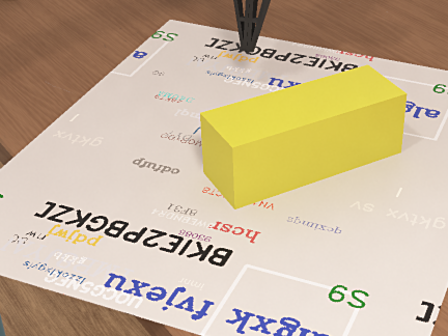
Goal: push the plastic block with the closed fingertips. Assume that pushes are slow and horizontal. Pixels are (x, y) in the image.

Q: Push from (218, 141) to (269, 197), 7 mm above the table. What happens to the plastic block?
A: It slides, and turns counterclockwise by about 40° (seen from above).
